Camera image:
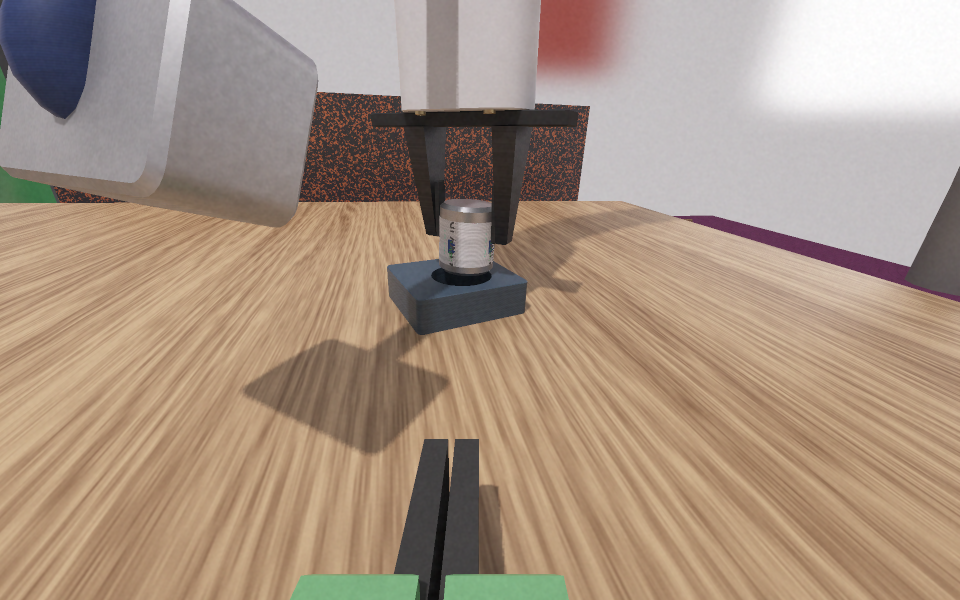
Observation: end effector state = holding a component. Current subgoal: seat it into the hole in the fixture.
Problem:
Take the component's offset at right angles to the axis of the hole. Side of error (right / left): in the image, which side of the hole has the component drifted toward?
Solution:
Right

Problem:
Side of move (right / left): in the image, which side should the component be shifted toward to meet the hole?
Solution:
Left

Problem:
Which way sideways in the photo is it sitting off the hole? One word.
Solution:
right

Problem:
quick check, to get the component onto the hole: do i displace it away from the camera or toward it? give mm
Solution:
toward the camera, 5.0 mm

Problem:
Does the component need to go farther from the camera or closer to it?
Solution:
Closer to the camera, by 5.0 mm.

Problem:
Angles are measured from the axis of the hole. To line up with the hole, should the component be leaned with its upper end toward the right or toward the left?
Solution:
Its upper end should be leaned toward the left.

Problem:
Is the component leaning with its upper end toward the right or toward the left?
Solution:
Its upper end is leaning toward the right.

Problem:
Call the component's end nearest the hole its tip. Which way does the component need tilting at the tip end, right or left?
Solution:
Right
